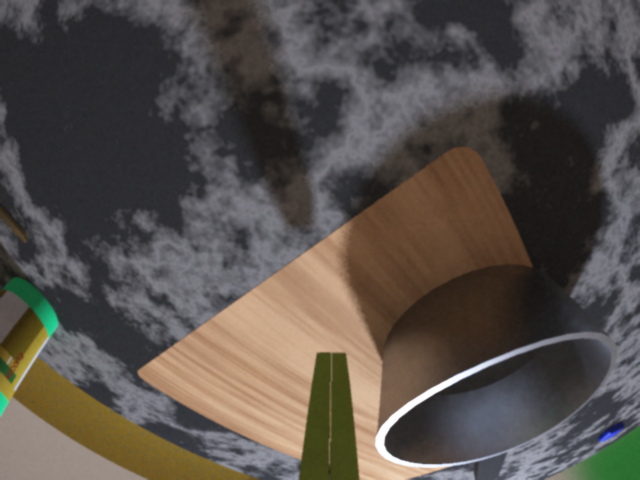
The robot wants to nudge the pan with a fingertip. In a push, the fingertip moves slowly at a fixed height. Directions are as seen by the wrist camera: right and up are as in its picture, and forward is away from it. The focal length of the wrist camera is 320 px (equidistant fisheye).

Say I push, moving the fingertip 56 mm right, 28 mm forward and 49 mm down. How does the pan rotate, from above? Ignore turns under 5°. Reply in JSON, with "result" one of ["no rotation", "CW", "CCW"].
{"result": "CCW"}

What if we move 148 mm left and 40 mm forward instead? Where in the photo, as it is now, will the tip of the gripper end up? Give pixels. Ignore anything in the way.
[92, 317]
